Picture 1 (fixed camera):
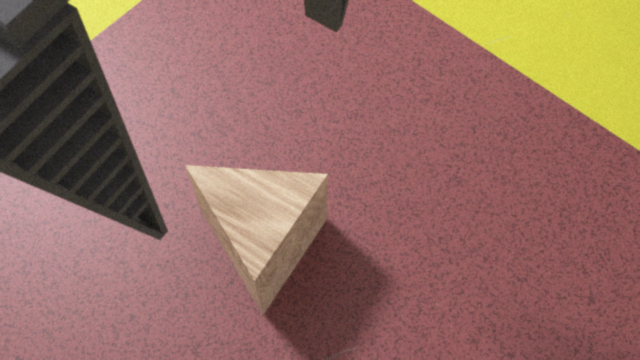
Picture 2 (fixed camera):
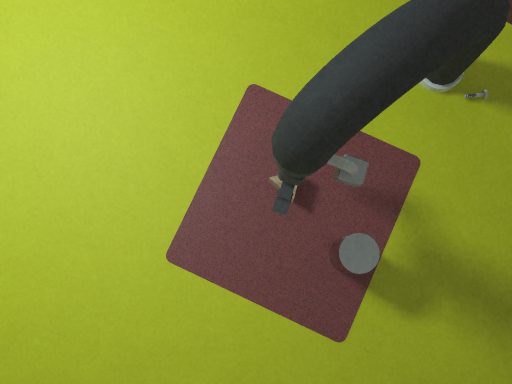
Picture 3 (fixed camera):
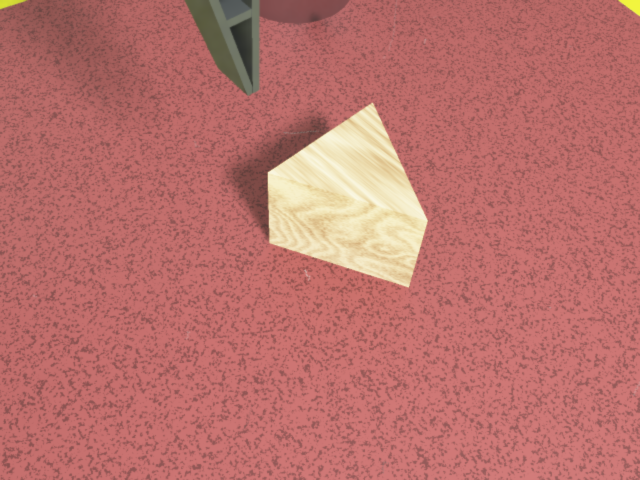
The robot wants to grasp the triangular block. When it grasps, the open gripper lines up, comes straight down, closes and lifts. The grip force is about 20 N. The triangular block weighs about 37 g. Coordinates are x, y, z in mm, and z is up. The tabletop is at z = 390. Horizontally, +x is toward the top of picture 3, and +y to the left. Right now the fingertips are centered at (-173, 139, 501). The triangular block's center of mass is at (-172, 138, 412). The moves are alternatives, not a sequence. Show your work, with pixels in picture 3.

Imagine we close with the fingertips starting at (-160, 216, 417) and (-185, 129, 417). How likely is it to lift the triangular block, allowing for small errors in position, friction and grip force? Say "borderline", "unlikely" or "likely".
Open fingertips: (150, 163) and (375, 219)
Their height above the table: 27 mm
Way in: a finger hits the triangular block at (387, 207).
Answer: unlikely

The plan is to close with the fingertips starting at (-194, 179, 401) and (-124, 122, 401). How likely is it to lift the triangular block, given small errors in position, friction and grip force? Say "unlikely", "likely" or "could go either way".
Open fingertips: (243, 260) and (382, 131)
Their height above the table: 11 mm
Way in: clear.
The fingers overlap it by 33 mm from their tips.
Width at the pads: 53 mm
Once gripped, the pads press on it head-on.
Weight: about 37 g
Center of mass: (350, 200), 17 mm horizontally from the middle of where it's gripped
The pads can hold that.
Answer: likely
